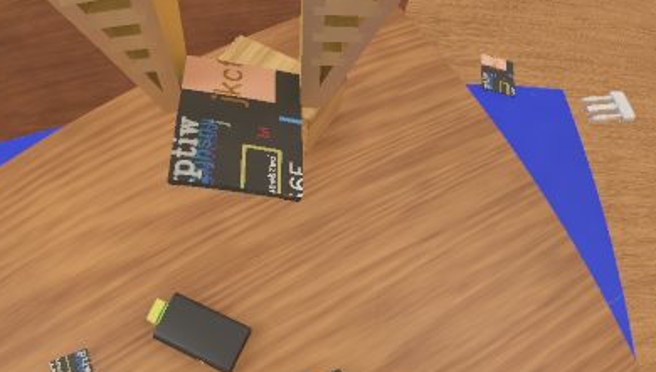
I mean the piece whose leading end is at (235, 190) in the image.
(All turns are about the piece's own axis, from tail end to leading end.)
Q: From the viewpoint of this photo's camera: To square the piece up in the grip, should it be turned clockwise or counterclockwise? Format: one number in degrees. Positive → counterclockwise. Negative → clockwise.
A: 16
